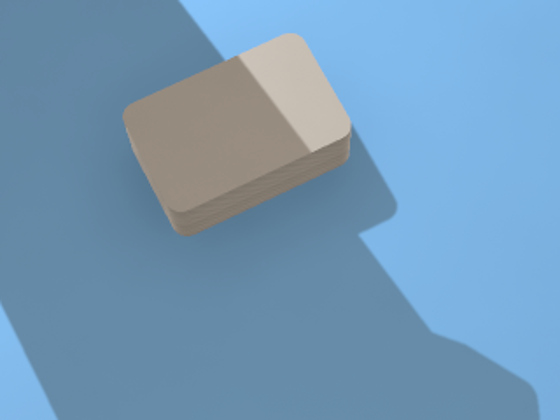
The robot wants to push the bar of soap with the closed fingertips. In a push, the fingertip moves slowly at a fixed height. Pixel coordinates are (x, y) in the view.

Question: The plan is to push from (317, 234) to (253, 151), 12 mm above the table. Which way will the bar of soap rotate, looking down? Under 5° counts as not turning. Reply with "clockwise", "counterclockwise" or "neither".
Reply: neither

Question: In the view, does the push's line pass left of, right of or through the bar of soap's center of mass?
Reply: Through it

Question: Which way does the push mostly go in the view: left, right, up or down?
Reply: up
